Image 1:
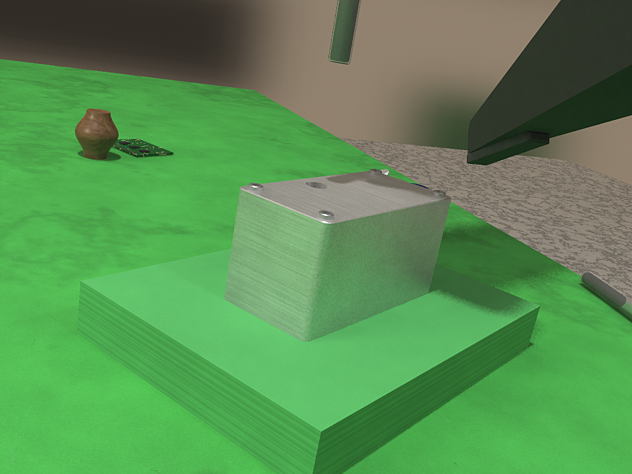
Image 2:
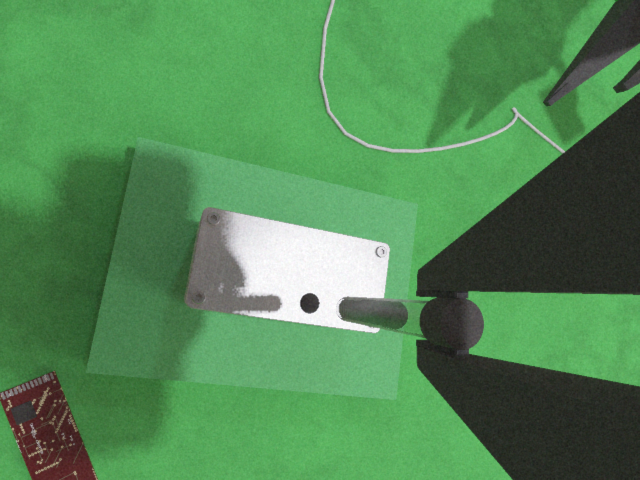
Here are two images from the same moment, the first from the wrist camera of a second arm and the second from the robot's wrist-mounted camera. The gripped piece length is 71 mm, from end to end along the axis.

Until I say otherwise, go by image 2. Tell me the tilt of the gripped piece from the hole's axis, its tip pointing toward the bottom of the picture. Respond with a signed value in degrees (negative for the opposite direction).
-0.8

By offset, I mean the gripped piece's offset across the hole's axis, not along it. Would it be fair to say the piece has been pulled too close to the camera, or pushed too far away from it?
pulled

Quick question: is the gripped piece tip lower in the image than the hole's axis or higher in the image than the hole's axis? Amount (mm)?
lower, 1.0 mm
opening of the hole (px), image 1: (317, 185)
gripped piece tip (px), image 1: (338, 62)
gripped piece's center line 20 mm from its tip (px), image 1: (347, 13)
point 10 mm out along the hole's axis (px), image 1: (321, 163)
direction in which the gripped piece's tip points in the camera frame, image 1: [-0.16, 0.94, 0.30]
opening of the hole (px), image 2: (309, 303)
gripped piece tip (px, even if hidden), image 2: (346, 308)
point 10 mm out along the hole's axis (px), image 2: (315, 303)
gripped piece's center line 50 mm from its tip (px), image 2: (414, 317)
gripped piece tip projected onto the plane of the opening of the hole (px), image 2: (307, 305)
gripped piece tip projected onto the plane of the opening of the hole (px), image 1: (317, 184)

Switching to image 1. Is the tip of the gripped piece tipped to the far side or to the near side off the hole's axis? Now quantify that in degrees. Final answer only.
near side, 0.4 deg

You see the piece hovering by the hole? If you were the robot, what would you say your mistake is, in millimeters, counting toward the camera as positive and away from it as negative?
-1.6 mm

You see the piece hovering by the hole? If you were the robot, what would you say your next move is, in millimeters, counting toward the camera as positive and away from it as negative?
+1.6 mm
